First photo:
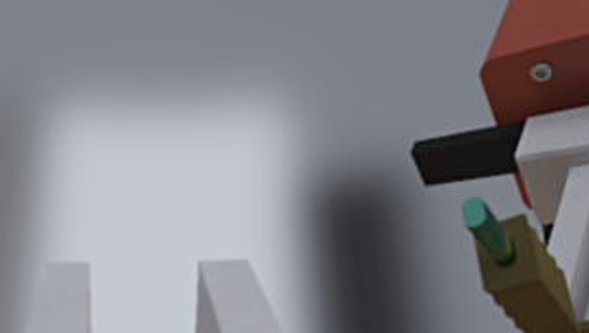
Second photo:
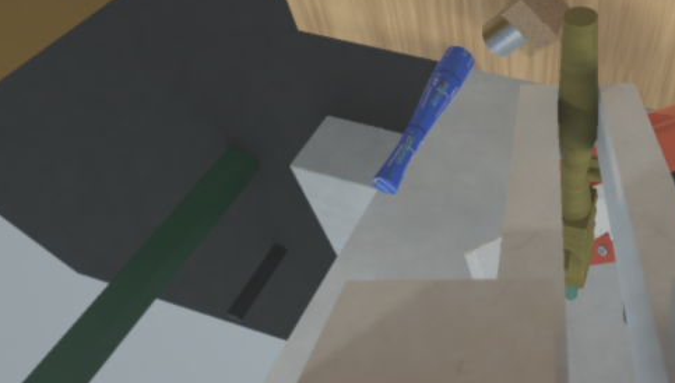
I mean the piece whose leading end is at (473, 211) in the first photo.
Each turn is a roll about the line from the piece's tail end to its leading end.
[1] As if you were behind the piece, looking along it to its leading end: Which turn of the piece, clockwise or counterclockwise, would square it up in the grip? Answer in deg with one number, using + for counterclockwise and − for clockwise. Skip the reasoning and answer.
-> +16

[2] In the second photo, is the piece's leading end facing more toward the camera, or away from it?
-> Away

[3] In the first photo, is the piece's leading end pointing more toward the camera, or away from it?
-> Toward

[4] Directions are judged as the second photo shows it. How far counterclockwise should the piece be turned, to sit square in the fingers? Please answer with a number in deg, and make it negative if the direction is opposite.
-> +16

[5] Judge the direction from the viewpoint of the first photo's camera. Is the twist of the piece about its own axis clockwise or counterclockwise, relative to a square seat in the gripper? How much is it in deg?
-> Counterclockwise, 16°

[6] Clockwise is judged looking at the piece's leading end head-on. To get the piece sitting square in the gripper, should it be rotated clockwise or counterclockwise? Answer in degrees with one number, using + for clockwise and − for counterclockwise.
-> +16
